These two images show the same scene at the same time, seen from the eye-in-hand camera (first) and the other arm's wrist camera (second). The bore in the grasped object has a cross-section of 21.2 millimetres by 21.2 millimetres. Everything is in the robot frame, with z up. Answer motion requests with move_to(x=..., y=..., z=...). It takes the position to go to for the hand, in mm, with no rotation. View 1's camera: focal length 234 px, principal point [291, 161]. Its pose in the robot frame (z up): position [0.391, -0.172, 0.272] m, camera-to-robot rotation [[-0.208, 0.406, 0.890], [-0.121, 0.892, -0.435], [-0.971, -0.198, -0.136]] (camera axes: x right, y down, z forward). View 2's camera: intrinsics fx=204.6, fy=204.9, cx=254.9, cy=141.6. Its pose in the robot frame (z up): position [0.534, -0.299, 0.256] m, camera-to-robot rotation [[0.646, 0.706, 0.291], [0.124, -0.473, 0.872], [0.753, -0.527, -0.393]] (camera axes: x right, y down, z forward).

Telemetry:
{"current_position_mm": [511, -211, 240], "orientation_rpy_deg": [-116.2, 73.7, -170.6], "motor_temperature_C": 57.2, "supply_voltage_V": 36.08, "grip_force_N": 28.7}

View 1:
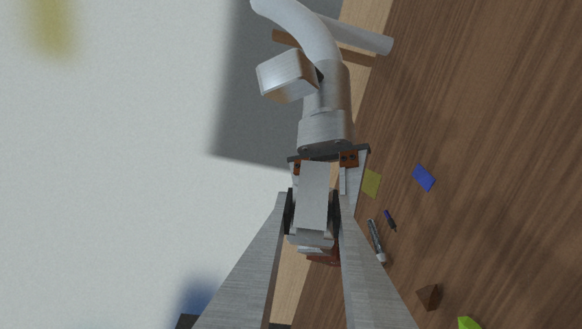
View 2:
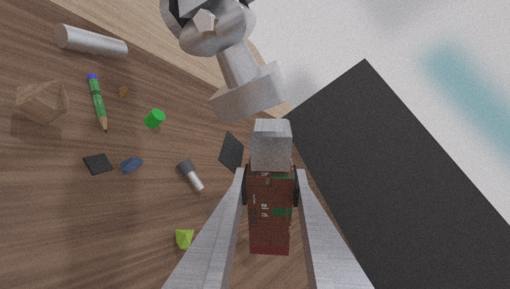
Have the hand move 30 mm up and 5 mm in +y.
move_to(x=511, y=-206, z=270)
